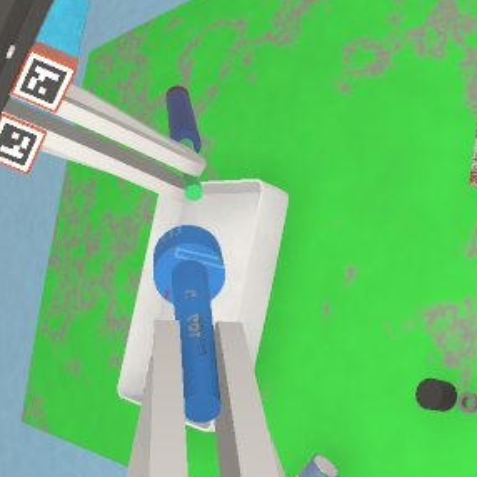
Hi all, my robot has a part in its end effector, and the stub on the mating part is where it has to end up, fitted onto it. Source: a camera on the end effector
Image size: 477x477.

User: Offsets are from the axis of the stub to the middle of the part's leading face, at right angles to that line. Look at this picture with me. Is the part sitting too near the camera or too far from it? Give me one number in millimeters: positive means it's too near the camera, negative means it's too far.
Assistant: +3.9 mm
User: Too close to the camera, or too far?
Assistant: Too close.
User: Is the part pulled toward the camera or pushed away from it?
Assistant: pulled
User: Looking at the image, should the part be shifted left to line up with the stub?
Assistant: No
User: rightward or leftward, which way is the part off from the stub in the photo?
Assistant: leftward
